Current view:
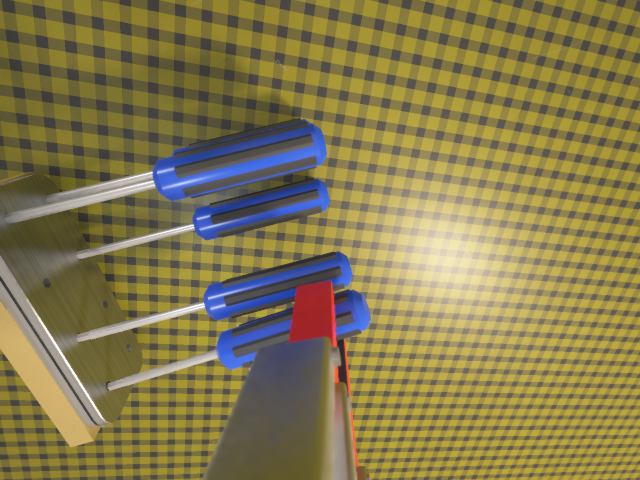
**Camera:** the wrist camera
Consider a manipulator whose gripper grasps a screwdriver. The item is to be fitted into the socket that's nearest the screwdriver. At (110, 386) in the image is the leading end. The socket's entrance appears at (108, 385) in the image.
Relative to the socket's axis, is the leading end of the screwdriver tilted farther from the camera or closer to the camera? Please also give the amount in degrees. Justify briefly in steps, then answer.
If it were straight, the screwdriver would be seen about 60° from end-on
It's seen about 44° from end-on
Its rear end leans 60 - 44 = 16° closer to the camera, so its leading end points farther from the camera
Answer: 16 degrees farther
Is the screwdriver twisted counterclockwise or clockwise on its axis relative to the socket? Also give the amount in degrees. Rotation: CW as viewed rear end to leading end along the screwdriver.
Can't tell exactly from this view: somewhere between 28 degrees clockwise and 19 degrees counterclockwise. I'd look again from closer, or from another side.
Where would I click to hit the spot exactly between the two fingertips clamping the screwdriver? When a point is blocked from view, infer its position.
(322, 316)
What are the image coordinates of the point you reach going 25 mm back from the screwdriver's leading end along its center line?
(151, 373)
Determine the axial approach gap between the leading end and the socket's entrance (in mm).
0.6
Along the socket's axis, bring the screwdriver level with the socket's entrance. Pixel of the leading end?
(108, 386)
